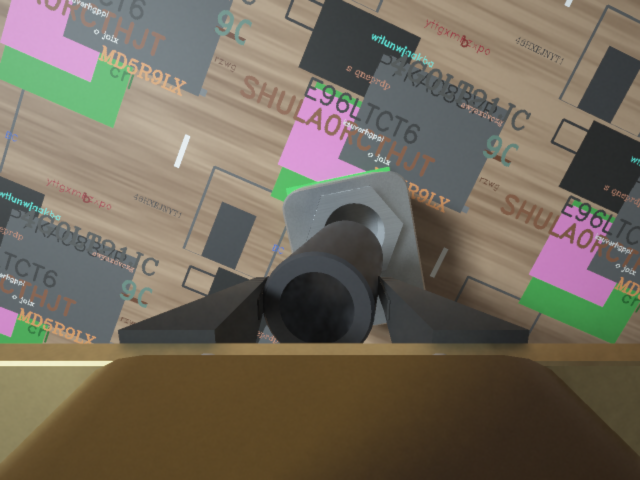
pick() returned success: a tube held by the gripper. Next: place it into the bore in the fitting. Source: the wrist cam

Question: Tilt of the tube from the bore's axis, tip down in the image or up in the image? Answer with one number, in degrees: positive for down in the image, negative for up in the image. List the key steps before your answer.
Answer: Tip at (345, 257)
50 mm back along its center line: (323, 296)
If it were straight, that would be at (355, 294)
The difference has a component of 3.6 px down in the image
At about 3.33 px/mm, that's 3.6 / 3.33 = 1.1 mm
Its tail end leans asin(1.1 / 50) = 1° that way, so its tip points up in the image
Final answer: -1

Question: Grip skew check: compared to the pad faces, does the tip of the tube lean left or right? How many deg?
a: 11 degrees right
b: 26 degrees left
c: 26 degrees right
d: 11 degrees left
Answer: a

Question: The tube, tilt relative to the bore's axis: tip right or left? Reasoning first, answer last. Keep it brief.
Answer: Tip at (345, 257)
50 mm back along its center line: (323, 296)
If it were straight, that would be at (355, 294)
The difference has a component of 32.4 px left
At about 3.46 px/mm, that's 32.4 / 3.46 = 9.4 mm
Its tail end leans asin(9.4 / 50) = 11° that way, so its tip points right
Final answer: right

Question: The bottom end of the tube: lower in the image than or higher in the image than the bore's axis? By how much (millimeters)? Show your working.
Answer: Tip at (345, 257), bore at (354, 233)
Gap along the axis ≈ 37.1 mm
Pushed straight in, it lands at (341, 241)
Its miss has a component of 7.9 px down in the image
Scale that way ≈ 1.92 px/mm
Offset = 7.9 / 1.92 = 4.1 mm
Final answer: lower, 4.1 mm
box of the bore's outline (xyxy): [323, 203, 384, 263]
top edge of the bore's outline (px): (354, 203)
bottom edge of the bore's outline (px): (353, 263)
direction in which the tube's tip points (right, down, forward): [0.19, -0.19, 0.96]
